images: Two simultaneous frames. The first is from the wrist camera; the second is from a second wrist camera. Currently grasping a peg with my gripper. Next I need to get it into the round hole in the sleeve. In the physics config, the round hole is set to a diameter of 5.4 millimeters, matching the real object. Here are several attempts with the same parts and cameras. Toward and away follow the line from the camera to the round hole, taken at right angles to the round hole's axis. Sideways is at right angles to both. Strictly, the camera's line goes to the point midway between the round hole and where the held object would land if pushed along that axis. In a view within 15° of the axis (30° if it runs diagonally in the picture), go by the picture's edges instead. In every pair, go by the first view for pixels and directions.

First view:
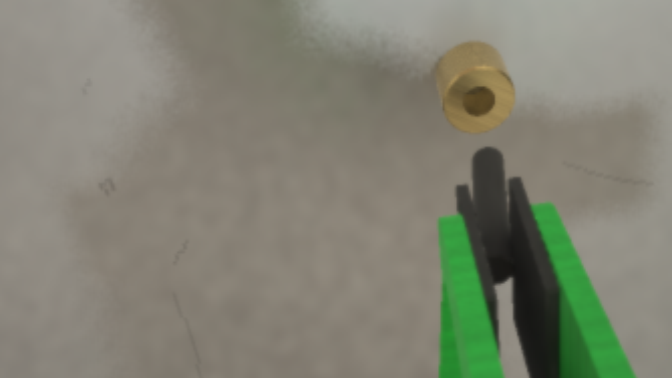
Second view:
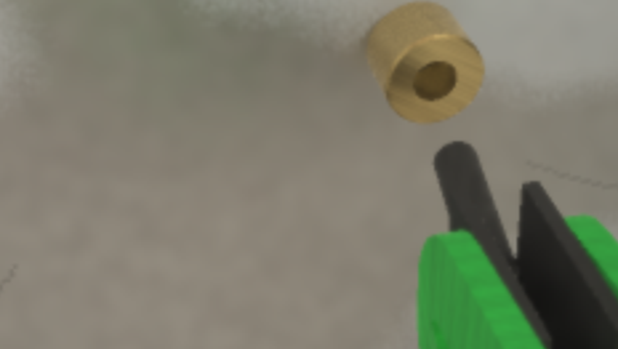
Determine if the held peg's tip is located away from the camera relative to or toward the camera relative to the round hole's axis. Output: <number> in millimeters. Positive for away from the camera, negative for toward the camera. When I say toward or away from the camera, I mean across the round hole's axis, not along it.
4.5
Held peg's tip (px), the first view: (487,160)
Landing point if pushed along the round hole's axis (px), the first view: (477,127)

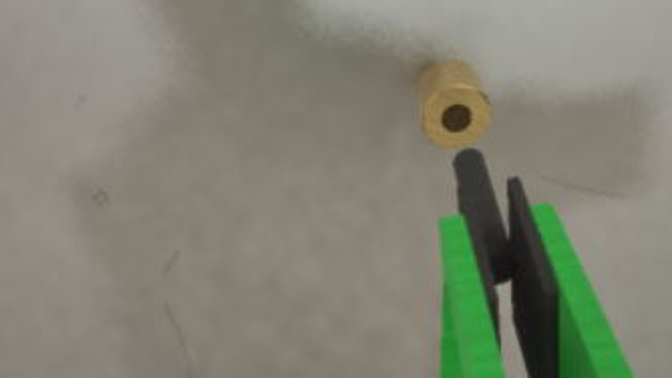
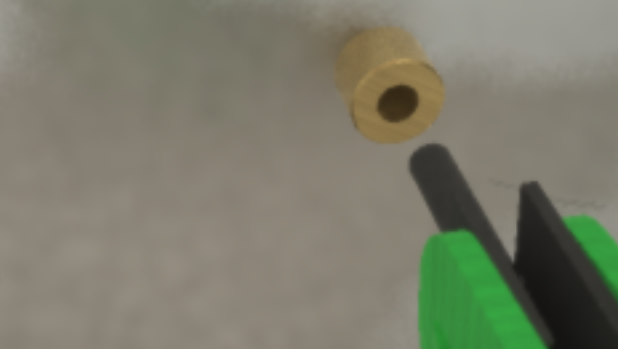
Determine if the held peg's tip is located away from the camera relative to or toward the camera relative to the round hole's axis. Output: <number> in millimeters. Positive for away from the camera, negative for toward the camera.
0.0
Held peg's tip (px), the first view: (468,161)
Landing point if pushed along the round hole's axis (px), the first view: (456,118)

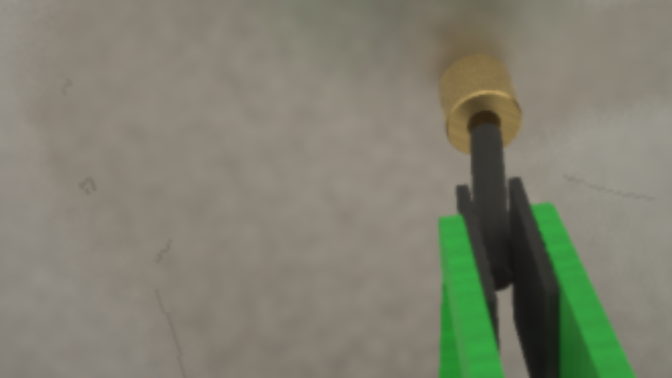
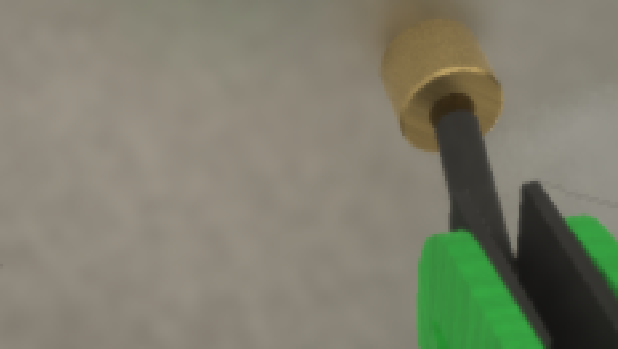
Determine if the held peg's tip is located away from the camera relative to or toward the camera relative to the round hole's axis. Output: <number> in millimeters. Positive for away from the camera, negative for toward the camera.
0.0
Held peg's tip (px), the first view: (485,135)
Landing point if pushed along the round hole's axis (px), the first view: (483,125)

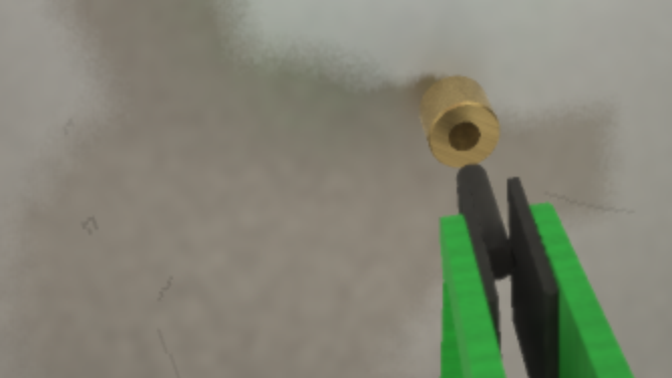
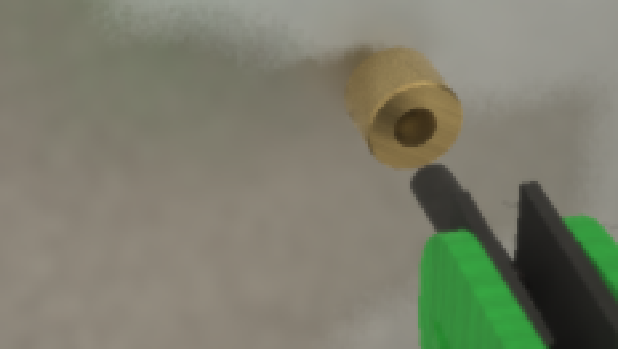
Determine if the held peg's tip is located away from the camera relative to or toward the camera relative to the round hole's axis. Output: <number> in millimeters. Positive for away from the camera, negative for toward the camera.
2.9
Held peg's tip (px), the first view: (471,177)
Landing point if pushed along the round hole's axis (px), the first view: (462,153)

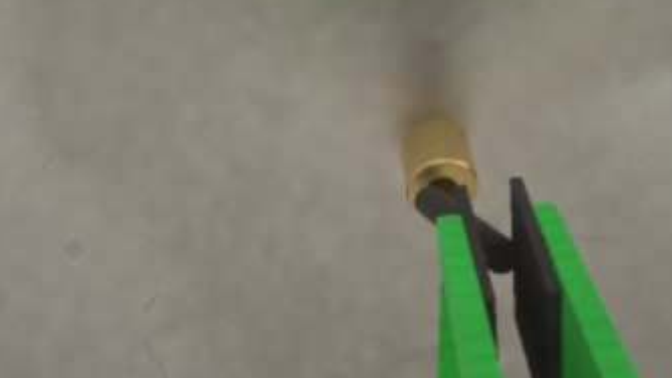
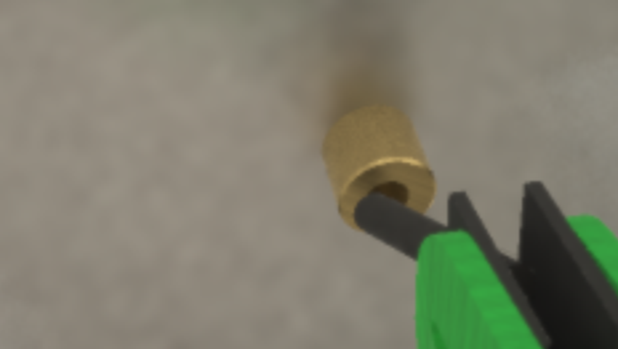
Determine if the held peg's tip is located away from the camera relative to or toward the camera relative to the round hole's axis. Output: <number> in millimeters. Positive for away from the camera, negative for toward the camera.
-1.1
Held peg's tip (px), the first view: (428,200)
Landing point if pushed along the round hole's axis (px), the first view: (426,188)
